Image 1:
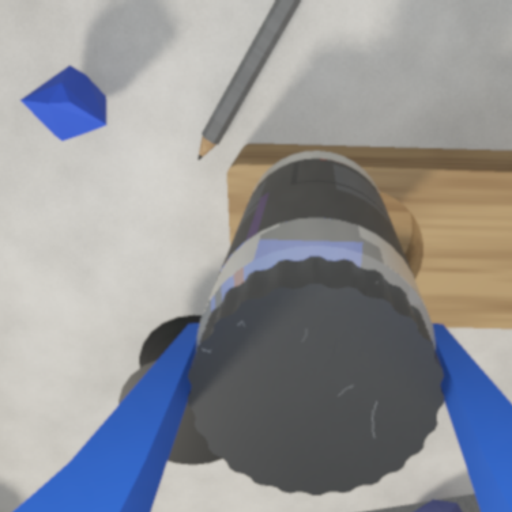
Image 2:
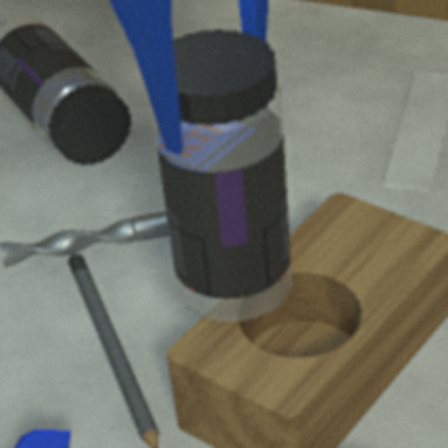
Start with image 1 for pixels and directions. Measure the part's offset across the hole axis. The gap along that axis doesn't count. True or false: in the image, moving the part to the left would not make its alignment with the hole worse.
False

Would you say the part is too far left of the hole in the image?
Yes

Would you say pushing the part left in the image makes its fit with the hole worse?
Yes

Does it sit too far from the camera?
No.

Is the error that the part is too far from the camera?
No
